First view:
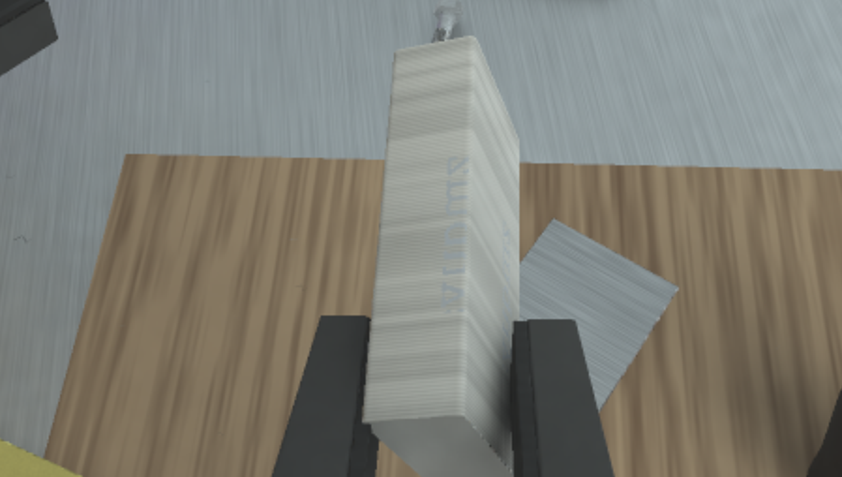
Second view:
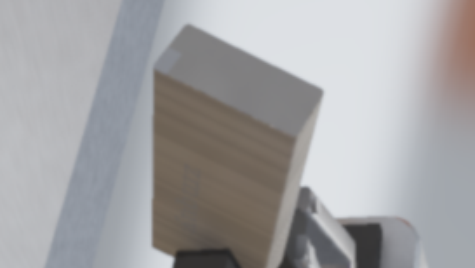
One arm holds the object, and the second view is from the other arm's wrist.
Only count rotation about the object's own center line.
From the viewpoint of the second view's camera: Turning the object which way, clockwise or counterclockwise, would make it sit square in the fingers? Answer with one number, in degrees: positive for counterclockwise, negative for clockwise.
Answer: 17.7
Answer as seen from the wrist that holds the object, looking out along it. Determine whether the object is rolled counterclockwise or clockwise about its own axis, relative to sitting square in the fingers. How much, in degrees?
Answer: 17.7° counterclockwise
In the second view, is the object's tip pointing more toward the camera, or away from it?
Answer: Toward
